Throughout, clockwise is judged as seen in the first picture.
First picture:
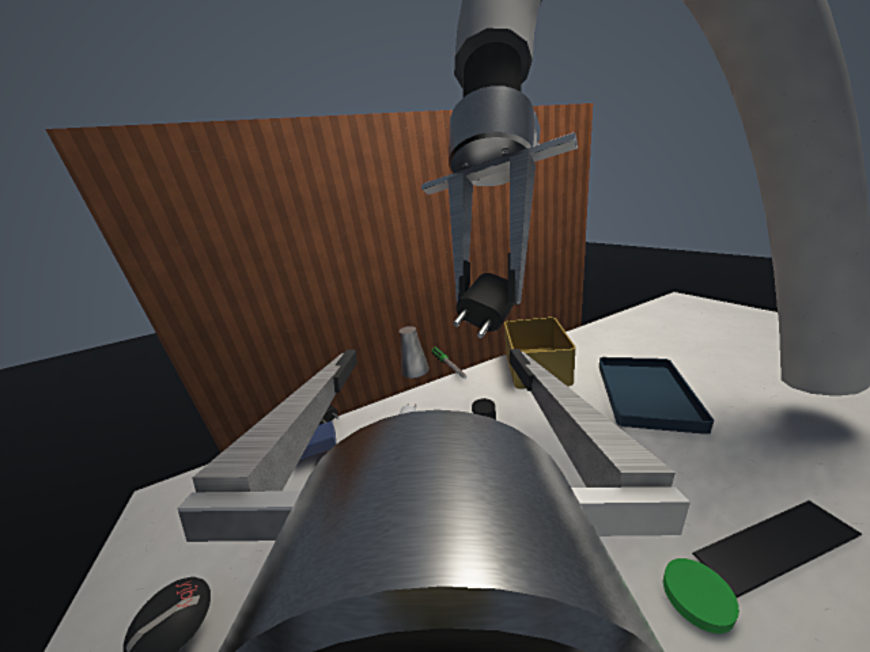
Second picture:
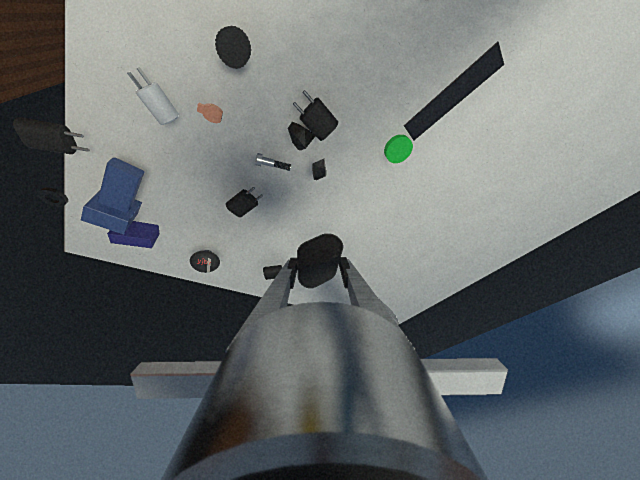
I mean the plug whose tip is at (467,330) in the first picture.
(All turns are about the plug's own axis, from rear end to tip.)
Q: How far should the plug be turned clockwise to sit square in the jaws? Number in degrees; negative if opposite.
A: -30
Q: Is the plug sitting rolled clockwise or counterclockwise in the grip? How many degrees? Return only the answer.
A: 30° clockwise
